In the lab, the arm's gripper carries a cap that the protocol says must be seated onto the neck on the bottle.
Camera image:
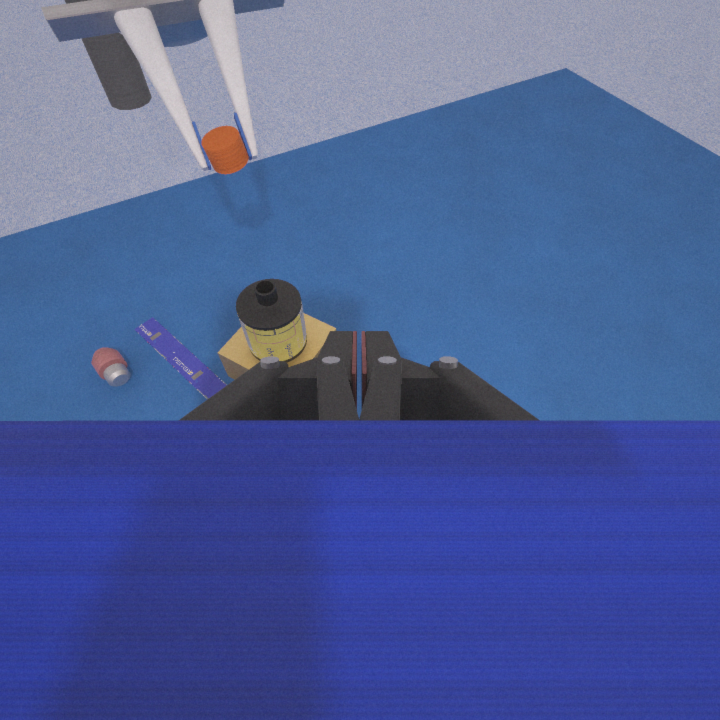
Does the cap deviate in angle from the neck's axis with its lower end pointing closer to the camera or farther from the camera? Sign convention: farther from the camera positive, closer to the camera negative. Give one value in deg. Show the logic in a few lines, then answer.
If it were straight, the cap would be seen about 59° from end-on
It's seen about 57° from end-on
Its tail end leans 59 - 57 = 2° closer to the camera, so its lower end points farther from the camera
=> 2

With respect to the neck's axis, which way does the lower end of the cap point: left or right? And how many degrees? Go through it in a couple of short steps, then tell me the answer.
Lower end at [230, 162]
10 mm back along its center line: [223, 144]
If it were straight, that would be at [226, 143]
The difference has a component of 3.3 px left
At about 2.01 px/mm, that's 3.3 / 2.01 = 1.6 mm
Its tail end leans asin(1.6 / 10) = 9° that way, so its lower end points right
=> 9° right

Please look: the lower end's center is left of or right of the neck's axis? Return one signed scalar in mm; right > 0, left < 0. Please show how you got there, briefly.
Lower end at [230, 162], neck at [264, 287]
Gap along the axis ≈ 91.4 mm
Pushed straight on, it lands at [261, 283]
Its miss has a component of 2.2 px left
Scale that way ≈ 1.45 px/mm
Offset = 2.2 / 1.45 = 1.5 mm
=> -1.5

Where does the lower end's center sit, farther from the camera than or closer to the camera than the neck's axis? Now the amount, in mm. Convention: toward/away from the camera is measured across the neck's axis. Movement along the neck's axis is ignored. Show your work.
Lower end at [230, 162], neck at [264, 287]
Gap along the axis ≈ 91.4 mm
Pushed straight on, it lands at [261, 283]
Its miss has a component of 4.7 px farther from the camera
Scale that way ≈ 1.05 px/mm
Offset = 4.7 / 1.05 = 4.5 mm
=> 4.5 mm farther

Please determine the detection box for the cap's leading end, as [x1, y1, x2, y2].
[213, 149, 248, 174]

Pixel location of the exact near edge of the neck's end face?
[266, 294]

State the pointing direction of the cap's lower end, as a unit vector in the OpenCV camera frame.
[0.14, 0.48, 0.87]

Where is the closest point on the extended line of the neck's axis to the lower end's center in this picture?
[235, 166]
